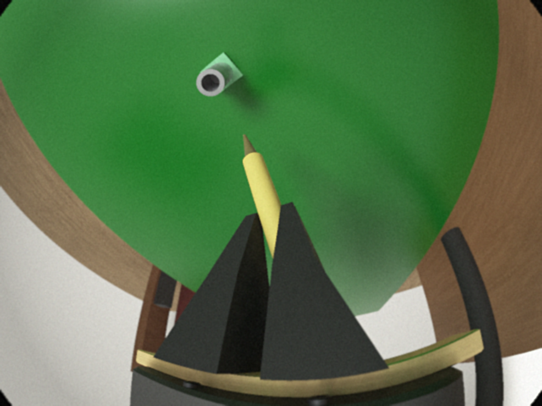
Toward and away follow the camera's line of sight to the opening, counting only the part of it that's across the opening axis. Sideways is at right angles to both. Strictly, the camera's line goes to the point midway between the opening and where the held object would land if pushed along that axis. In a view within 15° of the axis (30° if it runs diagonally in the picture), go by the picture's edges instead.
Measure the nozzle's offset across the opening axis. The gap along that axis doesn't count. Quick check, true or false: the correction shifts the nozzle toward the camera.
True
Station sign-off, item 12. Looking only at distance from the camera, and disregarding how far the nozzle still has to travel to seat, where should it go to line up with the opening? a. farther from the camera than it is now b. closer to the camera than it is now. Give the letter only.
b
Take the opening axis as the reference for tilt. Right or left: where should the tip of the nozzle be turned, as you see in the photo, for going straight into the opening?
right
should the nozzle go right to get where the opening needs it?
no
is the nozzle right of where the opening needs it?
yes
